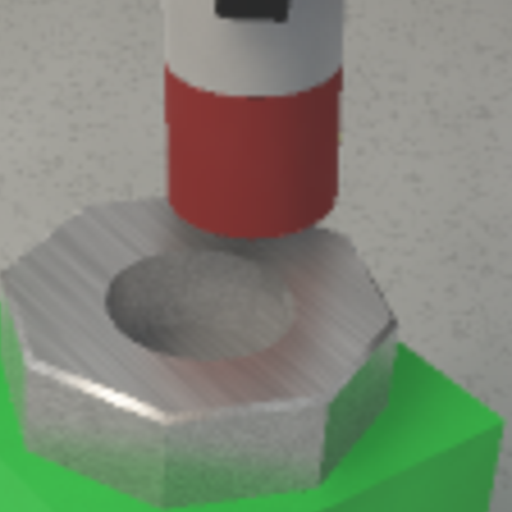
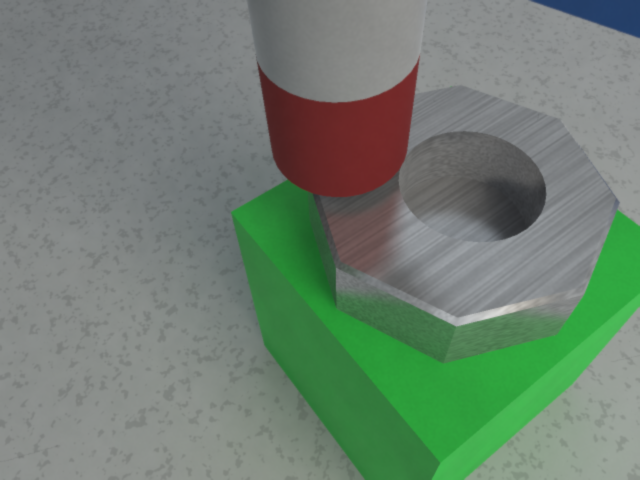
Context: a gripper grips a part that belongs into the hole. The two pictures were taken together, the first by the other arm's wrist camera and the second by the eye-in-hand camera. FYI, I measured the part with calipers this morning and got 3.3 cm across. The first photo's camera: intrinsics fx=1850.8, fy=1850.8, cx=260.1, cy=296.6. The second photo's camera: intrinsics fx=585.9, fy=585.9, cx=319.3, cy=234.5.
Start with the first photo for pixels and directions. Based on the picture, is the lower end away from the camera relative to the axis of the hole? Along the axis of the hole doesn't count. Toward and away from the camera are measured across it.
Yes
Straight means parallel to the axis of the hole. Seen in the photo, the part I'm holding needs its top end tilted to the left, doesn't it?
No
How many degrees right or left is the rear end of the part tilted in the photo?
3° left.
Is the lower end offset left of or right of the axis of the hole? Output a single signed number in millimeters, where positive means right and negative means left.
8.1
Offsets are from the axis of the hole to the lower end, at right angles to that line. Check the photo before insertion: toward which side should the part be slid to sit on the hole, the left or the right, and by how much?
The left, 8.1 mm
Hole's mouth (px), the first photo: [200, 302]
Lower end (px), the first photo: [252, 194]
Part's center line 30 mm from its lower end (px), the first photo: [253, 55]
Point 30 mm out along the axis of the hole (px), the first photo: [209, 160]
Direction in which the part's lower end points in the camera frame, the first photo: [-0.01, 0.82, 0.57]
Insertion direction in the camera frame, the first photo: [-0.07, 0.82, 0.57]
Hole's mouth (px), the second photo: [471, 182]
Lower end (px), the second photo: [339, 143]
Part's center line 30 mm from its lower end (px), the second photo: [337, 43]
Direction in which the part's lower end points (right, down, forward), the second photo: [0.04, 0.53, 0.85]
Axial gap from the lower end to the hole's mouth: 4.1 mm
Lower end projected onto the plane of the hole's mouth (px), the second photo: [339, 154]
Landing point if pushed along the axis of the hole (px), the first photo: [250, 212]
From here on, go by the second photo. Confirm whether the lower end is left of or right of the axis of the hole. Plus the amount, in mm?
Left, 32.5 mm
